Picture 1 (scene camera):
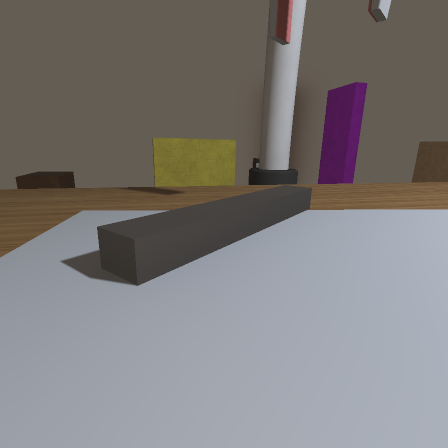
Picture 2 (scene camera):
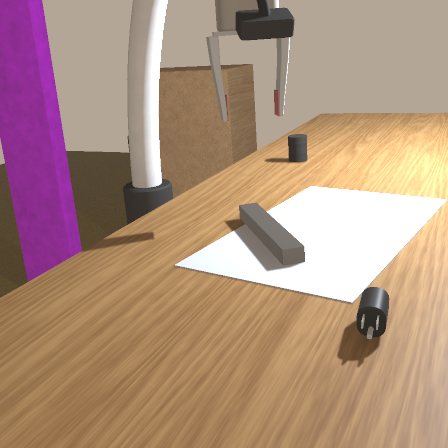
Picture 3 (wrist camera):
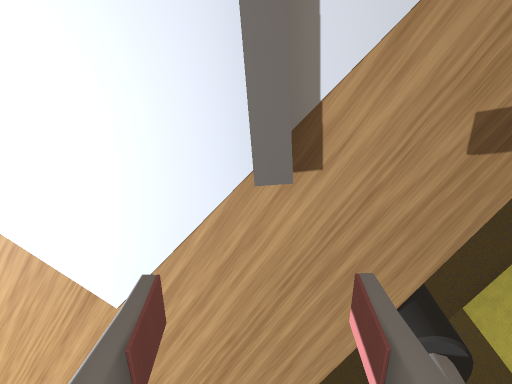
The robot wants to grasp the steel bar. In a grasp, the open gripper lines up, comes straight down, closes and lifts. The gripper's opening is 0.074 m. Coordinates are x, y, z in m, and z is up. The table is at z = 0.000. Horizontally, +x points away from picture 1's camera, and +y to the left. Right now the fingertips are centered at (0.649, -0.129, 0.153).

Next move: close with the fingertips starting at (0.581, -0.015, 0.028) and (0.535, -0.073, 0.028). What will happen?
The fingers miss it, and close on air.
